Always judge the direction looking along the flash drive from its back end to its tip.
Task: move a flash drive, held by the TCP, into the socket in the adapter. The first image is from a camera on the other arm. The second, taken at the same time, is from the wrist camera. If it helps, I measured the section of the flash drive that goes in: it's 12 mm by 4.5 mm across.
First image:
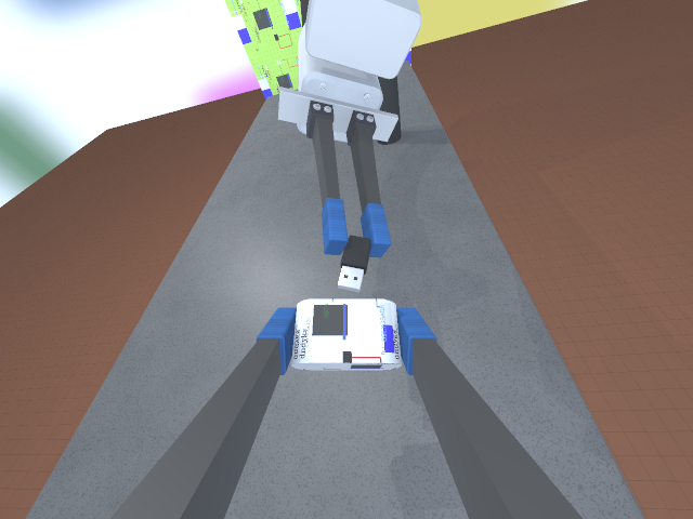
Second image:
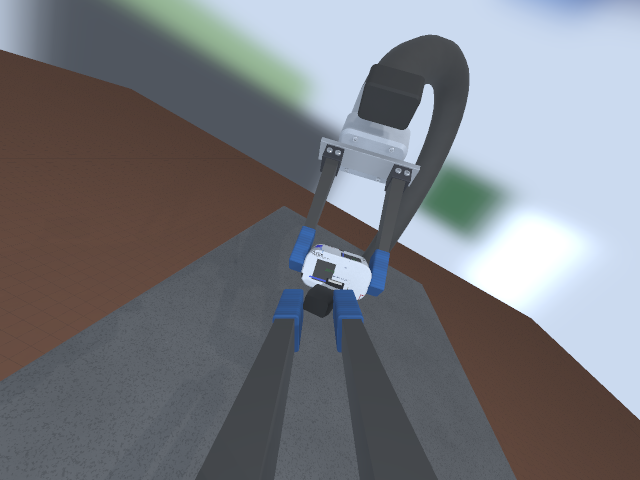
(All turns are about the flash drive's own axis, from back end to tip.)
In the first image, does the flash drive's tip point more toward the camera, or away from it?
toward
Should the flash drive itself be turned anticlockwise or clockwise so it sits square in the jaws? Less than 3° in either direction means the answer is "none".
anticlockwise
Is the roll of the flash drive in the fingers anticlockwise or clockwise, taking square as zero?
clockwise
